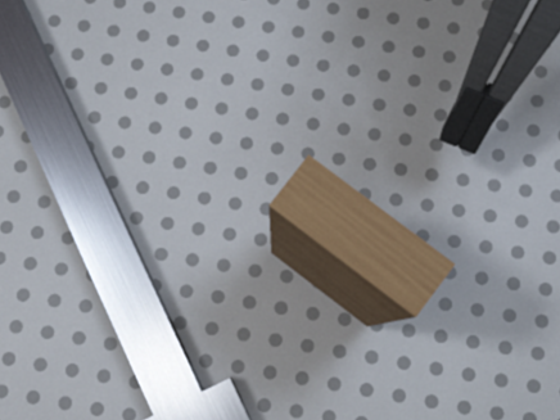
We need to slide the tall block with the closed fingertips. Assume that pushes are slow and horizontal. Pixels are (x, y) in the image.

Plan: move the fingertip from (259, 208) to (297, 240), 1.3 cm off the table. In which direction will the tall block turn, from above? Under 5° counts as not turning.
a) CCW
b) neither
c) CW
b
